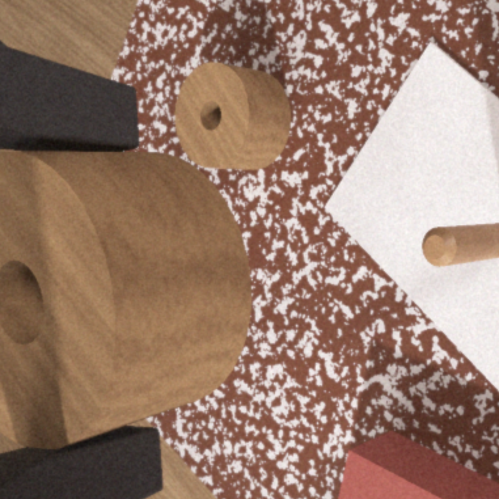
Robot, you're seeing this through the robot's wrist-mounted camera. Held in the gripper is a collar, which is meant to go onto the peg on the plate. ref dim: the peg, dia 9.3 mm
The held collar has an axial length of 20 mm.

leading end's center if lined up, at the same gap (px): (138, 279)
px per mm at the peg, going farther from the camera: 3.7

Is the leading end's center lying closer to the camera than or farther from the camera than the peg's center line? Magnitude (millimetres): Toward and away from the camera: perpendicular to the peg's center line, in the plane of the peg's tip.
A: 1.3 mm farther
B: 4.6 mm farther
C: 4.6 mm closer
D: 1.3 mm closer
C

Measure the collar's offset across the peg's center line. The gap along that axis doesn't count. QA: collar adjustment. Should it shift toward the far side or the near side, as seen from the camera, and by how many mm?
Far side, 4.6 mm
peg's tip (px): (434, 247)

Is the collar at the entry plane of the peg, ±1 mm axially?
no
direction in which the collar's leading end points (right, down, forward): [0.53, -0.10, 0.84]
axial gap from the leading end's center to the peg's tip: 82.1 mm
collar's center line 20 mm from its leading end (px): (22, 301)

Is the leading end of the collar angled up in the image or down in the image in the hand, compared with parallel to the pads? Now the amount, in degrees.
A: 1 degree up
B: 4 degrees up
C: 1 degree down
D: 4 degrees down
B
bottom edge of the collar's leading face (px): (177, 403)
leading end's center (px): (159, 279)
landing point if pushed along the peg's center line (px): (452, 246)

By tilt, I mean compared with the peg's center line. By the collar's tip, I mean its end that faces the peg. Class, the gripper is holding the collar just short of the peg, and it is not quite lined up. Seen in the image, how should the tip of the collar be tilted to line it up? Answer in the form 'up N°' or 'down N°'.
down 2°

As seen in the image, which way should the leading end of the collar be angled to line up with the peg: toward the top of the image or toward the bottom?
bottom
